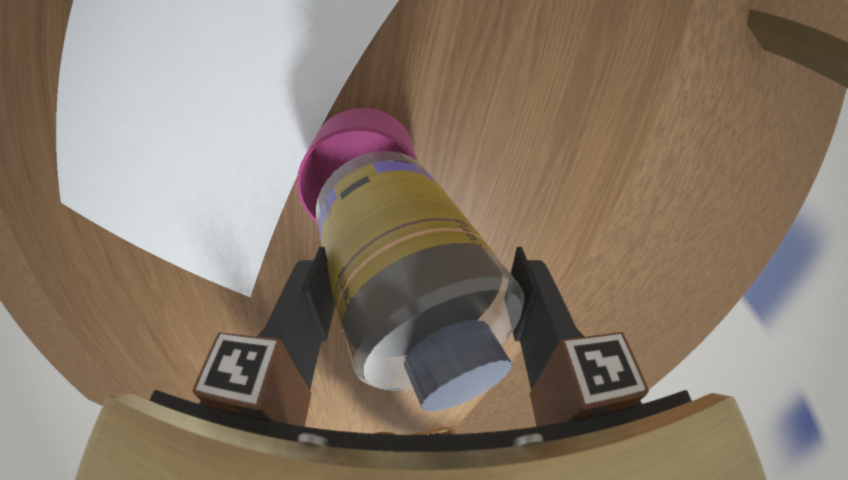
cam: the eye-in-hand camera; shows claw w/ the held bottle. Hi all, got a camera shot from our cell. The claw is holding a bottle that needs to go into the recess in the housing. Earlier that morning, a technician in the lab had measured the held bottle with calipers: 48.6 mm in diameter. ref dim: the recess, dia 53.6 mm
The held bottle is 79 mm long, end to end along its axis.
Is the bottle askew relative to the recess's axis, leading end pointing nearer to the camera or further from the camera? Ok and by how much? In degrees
nearer, 2°

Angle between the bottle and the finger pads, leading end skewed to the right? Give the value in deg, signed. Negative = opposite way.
-22

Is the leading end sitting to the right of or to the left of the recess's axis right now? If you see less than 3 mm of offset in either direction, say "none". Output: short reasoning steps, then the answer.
Leading end at (376, 205), recess at (358, 188)
Gap along the axis ≈ 16.6 mm
Pushed straight in, it lands at (376, 185)
Its miss has a component of 17.3 px to the right
Scale that way ≈ 2.24 px/mm
Offset = 17.3 / 2.24 = 7.7 mm
=> right

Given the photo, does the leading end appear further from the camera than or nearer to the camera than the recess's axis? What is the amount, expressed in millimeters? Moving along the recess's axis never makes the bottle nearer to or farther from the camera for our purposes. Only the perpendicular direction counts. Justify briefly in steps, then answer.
Leading end at (376, 205), recess at (358, 188)
Gap along the axis ≈ 16.6 mm
Pushed straight in, it lands at (376, 185)
Its miss has a component of 3.3 px nearer to the camera
Scale that way ≈ 1.98 px/mm
Offset = 3.3 / 1.98 = 1.7 mm
=> nearer, 1.7 mm

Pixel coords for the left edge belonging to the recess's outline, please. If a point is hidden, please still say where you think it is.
(300, 185)

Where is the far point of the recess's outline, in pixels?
(356, 236)
